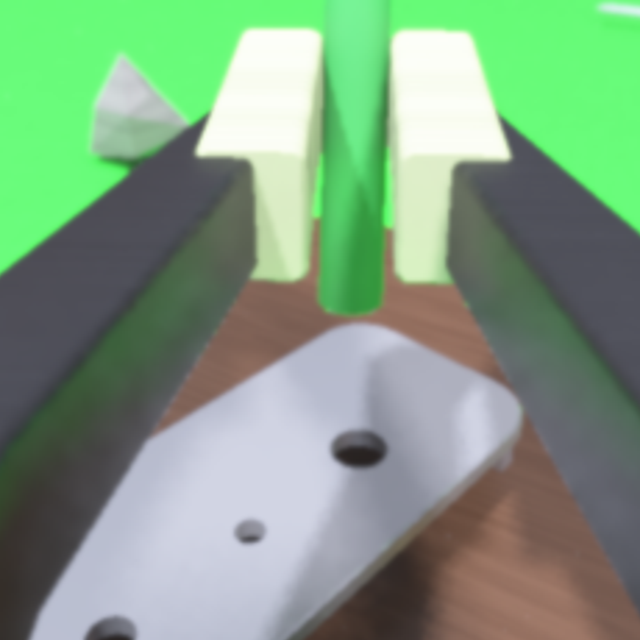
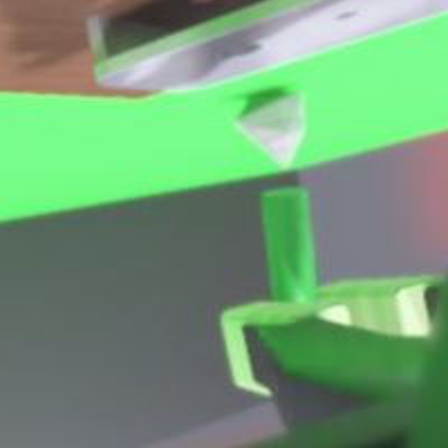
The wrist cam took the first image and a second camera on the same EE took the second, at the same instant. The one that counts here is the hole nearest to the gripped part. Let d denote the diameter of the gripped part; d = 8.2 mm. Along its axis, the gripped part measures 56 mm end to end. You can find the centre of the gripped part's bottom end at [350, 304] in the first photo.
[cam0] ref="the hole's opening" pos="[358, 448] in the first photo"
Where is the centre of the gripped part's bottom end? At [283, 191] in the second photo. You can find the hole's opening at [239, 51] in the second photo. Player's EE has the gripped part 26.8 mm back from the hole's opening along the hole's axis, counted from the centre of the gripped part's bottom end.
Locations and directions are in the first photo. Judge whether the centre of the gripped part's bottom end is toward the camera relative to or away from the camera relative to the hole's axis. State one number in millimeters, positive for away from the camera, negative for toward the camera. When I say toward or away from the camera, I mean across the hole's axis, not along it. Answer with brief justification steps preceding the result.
The first photo: tip at [350, 304], hole at [358, 448]
The second photo: tip at [283, 191], hole at [239, 51]
Let g be the gap along the axis, d the offset away from the first photo's camera, and s the offset to the right in the first photo
s ≈ -1.4 mm
In the first photo it looks 17.5 mm out along the axis: 0.76 g + 0.65 d = 17.5
In the second photo it looks 25.5 mm out along the axis: 0.98 g + 0.19 d - 0.08 s = 25.5
Solving: g = 26.8 mm, d = -4.4 mm
Answer: -4.4
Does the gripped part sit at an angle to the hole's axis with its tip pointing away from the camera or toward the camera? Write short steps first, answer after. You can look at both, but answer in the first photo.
If it were straight, the gripped part would be seen about 58° from end-on
It's seen about 68° from end-on
Its tail end leans 68 - 58 = 10° away from the camera, so its tip points toward the camera
Answer: toward
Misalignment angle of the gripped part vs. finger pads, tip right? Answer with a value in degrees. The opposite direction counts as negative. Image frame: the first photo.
-1
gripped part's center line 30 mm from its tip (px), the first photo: [356, 71]
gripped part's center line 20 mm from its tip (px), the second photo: [295, 296]
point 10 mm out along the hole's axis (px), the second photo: [250, 105]
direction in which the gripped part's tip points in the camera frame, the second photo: [-0.13, -0.96, -0.24]
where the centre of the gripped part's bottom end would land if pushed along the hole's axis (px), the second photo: [254, 43]
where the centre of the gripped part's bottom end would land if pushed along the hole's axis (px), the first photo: [348, 470]
